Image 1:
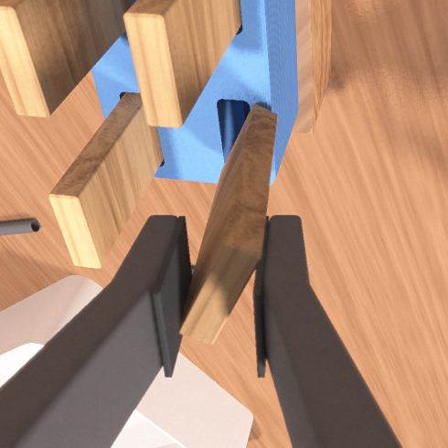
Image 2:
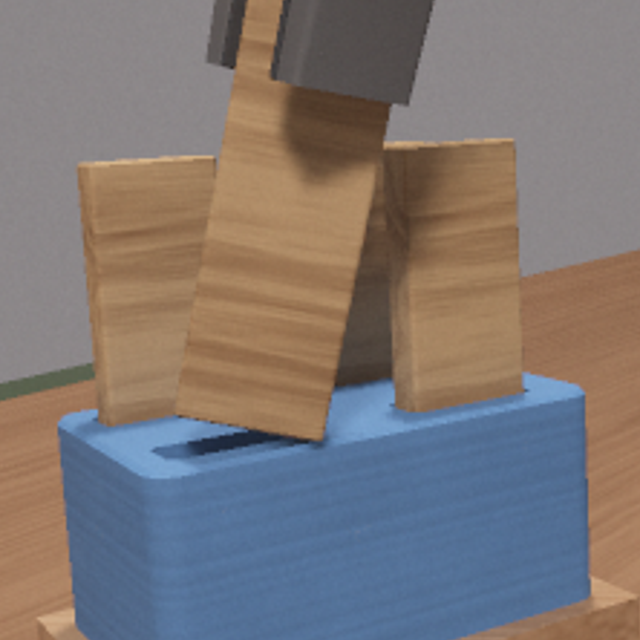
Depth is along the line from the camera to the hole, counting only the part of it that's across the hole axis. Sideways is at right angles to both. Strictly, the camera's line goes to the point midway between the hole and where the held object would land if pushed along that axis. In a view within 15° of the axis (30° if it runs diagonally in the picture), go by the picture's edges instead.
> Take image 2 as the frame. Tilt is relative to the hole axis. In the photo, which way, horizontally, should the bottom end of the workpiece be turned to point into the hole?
Right
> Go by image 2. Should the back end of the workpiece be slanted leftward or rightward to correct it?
It should be slanted leftward.
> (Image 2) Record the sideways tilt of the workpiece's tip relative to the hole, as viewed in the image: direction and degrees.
Left, 14.2°
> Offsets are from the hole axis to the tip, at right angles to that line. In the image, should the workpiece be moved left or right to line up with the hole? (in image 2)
Left
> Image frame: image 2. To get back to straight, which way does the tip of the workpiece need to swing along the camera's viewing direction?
Toward the camera
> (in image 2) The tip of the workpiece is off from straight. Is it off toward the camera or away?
away
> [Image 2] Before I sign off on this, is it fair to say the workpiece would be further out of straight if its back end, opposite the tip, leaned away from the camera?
No
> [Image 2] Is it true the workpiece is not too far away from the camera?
Yes
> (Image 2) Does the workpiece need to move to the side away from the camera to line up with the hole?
Yes
